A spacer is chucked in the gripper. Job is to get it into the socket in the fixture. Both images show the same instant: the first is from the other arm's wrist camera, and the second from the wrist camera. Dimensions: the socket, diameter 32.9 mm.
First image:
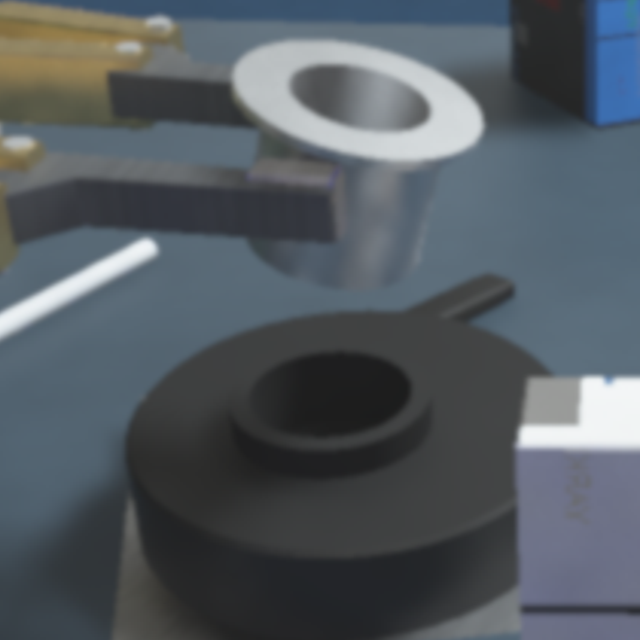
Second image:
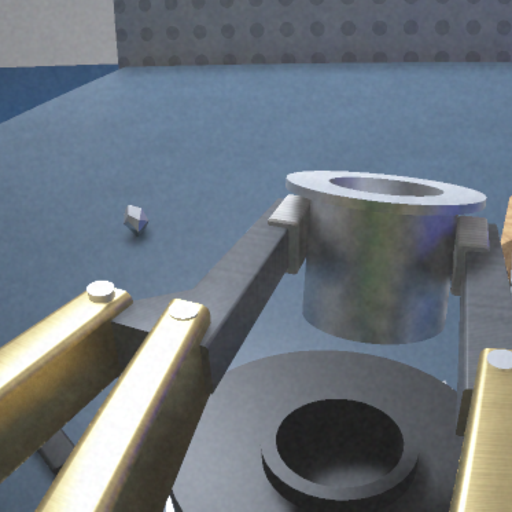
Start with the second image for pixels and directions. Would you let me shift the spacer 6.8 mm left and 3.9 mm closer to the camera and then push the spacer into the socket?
Not yet. Tilt the spacer's back end 2° left and 14° closer to the camera, pivoting on its leading end. Then make that move, and guide it straight in.

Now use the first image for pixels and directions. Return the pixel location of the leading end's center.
[332, 241]

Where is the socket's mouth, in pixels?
[331, 392]

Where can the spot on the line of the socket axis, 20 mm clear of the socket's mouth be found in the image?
[323, 307]

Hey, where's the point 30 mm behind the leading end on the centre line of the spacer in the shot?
[360, 99]

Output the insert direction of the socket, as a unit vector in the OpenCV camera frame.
[-0.04, 0.85, 0.53]

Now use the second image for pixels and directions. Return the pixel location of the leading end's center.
[373, 316]

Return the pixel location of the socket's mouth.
[339, 440]

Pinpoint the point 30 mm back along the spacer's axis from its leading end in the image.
[386, 188]

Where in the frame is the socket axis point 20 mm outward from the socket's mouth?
[341, 384]

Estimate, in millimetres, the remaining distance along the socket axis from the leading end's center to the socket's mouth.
38.3 mm

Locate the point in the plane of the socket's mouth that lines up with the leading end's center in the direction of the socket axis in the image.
[366, 431]

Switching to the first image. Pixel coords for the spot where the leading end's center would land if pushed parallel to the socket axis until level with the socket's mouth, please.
[345, 411]

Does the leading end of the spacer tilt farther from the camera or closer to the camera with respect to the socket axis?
Farther

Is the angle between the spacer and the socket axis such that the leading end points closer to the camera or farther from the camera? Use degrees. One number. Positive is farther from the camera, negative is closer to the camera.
+5
